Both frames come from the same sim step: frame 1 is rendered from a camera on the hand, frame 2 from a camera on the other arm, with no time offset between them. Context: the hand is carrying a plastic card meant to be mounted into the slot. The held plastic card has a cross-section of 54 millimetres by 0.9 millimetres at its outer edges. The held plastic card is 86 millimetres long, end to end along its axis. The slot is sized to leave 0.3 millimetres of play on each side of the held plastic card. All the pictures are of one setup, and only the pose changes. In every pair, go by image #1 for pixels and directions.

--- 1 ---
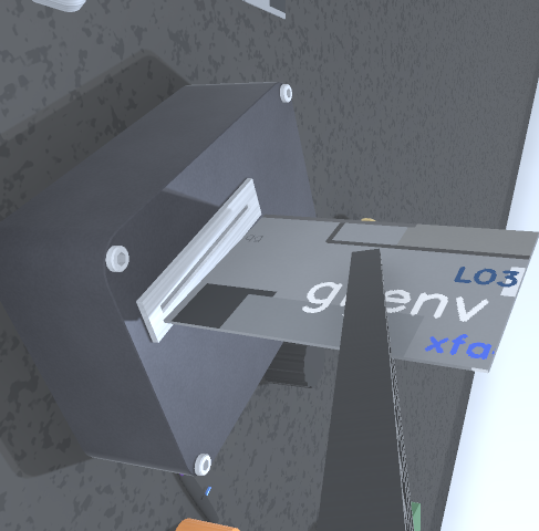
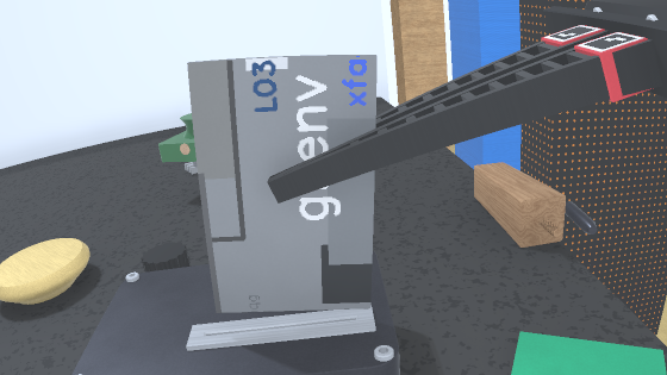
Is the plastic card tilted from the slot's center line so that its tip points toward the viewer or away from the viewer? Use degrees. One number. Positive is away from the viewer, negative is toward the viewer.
5

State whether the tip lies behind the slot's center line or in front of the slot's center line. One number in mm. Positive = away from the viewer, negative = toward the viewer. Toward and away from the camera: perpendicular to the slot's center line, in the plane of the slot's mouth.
-5

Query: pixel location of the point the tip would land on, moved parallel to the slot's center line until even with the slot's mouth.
(201, 261)

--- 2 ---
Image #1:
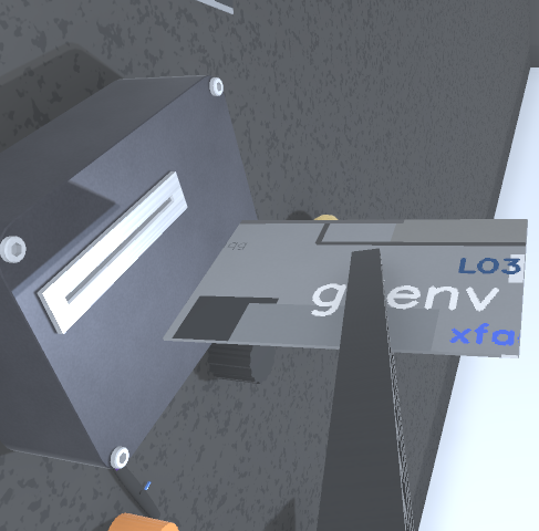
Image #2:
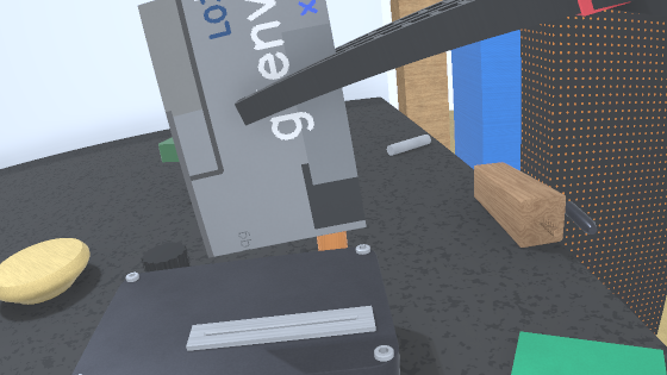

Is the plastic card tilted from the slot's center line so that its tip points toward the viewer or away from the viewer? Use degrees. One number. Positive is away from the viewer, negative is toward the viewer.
-3

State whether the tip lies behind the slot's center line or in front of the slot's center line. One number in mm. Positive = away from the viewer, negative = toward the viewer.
-3

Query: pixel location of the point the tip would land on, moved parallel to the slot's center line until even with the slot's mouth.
(117, 267)

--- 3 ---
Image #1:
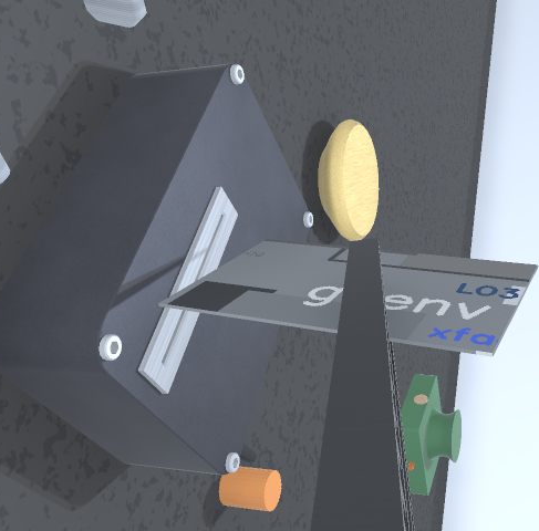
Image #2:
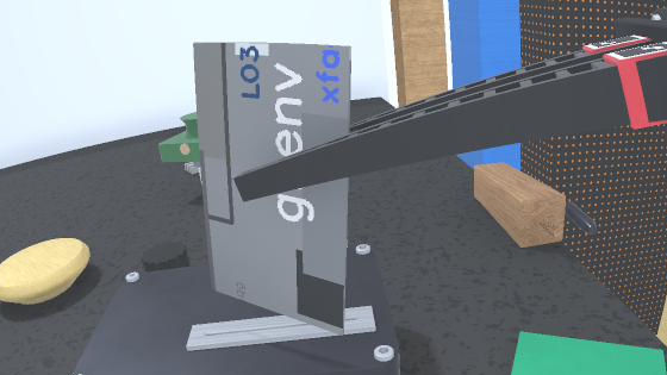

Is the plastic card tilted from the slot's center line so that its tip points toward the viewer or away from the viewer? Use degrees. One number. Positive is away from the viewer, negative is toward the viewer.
4

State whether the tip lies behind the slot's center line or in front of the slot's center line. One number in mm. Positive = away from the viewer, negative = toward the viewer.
-6

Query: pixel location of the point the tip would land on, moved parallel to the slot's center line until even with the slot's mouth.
(185, 268)

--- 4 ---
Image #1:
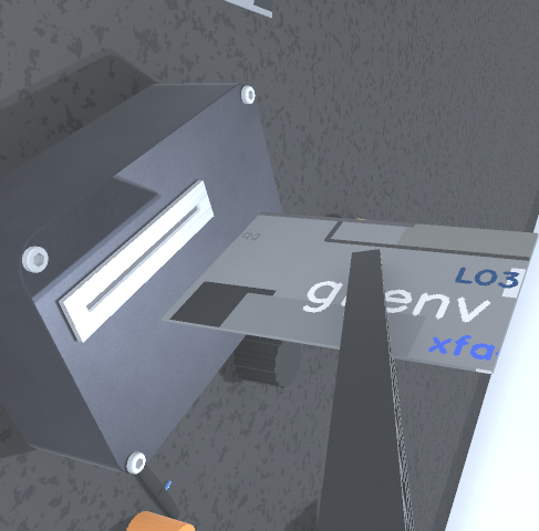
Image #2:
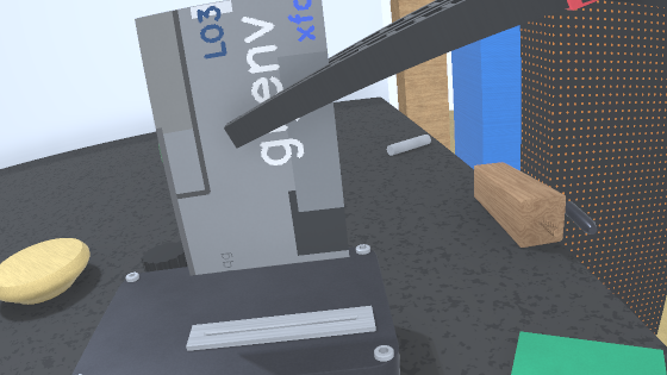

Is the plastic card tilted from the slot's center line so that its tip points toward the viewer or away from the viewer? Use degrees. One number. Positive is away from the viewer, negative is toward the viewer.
0

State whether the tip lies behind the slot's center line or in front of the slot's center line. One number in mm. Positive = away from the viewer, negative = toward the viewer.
0

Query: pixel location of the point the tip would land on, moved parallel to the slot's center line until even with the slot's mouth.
(149, 253)
